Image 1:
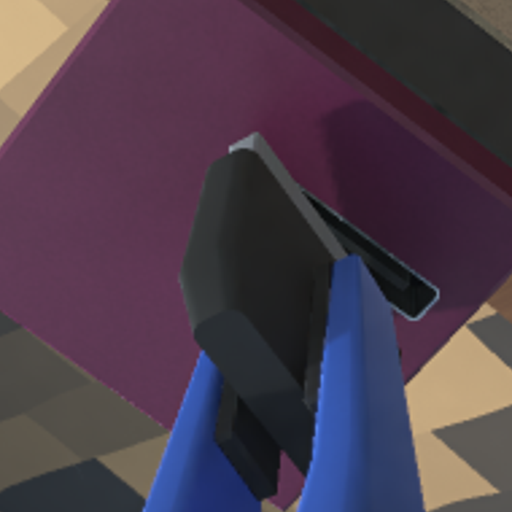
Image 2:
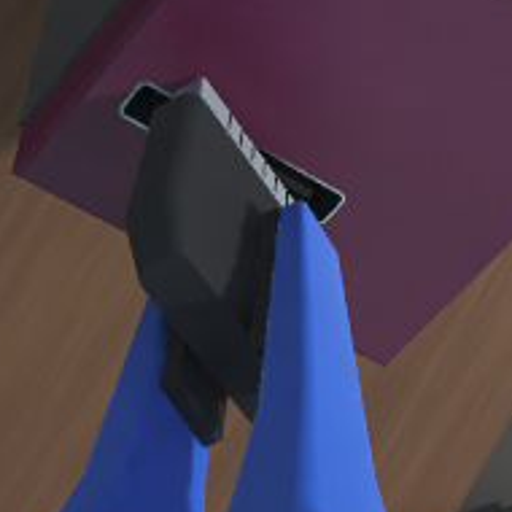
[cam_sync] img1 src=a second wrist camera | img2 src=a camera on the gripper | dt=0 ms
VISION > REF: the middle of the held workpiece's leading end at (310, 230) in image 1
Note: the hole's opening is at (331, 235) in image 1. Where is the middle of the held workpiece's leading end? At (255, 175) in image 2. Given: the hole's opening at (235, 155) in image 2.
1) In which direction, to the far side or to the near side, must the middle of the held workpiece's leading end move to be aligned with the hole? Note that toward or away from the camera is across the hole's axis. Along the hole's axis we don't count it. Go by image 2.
near side

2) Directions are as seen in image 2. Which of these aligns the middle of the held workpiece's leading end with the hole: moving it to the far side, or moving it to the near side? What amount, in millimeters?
1.8 mm to the near side

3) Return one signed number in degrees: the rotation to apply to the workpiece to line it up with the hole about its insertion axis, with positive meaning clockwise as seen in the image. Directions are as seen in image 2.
-21

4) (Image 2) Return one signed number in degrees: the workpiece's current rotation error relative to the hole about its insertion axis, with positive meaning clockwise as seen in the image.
21

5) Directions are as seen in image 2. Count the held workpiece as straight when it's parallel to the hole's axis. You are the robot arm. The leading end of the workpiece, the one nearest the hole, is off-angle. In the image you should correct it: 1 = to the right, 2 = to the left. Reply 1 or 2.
2

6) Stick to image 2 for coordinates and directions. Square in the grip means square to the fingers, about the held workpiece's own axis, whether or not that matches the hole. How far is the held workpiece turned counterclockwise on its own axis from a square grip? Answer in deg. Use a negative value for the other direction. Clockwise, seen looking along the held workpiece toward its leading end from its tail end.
4

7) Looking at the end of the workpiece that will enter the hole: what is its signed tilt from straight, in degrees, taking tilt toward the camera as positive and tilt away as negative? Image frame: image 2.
-5°

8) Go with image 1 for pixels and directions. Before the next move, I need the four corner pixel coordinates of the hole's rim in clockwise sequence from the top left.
(245, 147), (439, 293), (414, 320), (221, 176)

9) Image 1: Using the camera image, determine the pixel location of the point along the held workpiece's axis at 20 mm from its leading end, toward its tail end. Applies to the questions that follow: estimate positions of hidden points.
(301, 326)

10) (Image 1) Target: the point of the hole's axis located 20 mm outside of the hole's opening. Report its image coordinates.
(310, 317)

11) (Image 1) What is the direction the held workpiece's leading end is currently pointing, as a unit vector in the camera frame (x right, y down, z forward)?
[0.00, -0.35, 0.94]

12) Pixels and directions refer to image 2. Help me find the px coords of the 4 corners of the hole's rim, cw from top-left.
(144, 82), (344, 197), (320, 223), (120, 111)

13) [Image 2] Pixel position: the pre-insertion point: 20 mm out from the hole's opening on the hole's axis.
(239, 260)

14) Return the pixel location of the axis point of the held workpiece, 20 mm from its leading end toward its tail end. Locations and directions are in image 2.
(246, 271)

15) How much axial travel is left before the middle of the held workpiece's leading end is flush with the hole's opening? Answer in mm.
2.1 mm

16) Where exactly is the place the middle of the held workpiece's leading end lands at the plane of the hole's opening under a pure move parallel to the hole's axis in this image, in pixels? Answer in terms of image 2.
(255, 165)

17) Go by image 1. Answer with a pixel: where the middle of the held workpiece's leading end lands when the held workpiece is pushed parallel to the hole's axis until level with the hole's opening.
(312, 222)

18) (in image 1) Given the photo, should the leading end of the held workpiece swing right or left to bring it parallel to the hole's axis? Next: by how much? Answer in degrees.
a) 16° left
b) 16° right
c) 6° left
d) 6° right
d

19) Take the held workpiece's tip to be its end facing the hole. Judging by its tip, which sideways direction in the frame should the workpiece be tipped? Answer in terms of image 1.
Right
